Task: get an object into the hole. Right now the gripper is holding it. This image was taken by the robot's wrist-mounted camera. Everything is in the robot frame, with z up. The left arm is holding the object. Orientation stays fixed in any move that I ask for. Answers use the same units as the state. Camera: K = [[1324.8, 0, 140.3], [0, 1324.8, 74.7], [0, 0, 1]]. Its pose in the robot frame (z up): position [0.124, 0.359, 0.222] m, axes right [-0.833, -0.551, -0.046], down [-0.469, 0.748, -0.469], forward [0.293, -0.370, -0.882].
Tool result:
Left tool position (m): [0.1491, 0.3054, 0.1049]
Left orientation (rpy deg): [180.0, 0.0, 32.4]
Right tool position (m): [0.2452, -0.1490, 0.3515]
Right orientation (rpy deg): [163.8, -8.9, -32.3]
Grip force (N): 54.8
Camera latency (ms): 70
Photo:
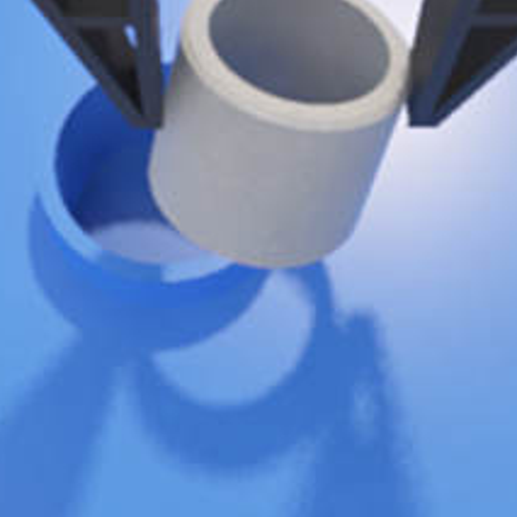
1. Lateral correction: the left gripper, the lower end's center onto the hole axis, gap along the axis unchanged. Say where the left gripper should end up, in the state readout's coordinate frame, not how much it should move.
[0.1605, 0.3058, 0.1049]
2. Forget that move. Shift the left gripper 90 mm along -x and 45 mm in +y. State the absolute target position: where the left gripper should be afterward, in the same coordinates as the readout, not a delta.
[0.0591, 0.3504, 0.1049]
